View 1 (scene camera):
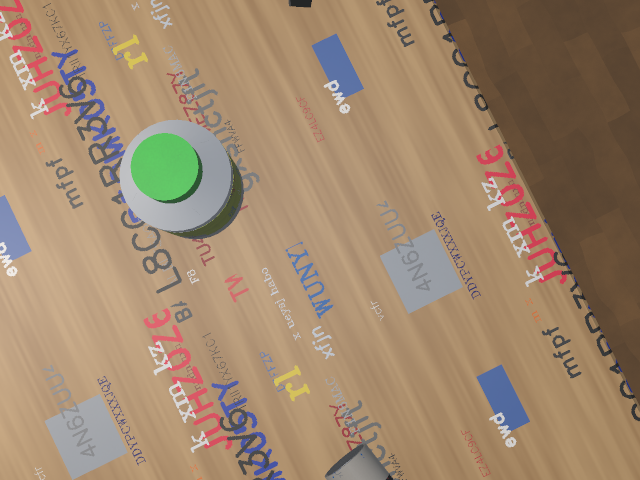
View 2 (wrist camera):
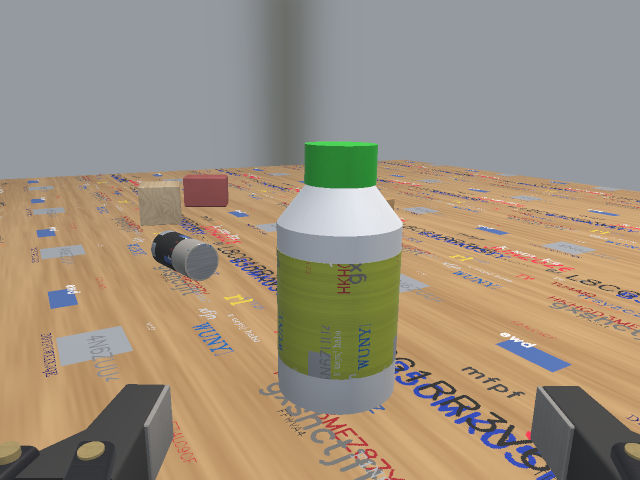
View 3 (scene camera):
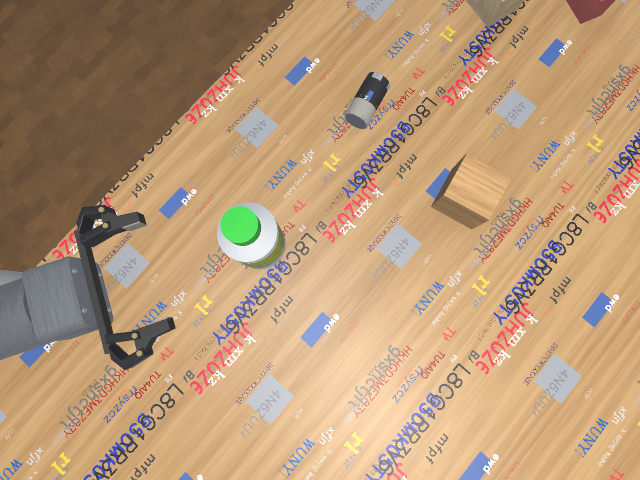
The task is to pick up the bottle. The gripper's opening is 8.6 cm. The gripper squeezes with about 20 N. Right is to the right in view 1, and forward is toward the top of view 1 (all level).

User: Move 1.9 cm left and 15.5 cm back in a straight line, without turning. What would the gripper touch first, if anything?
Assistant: The bottle
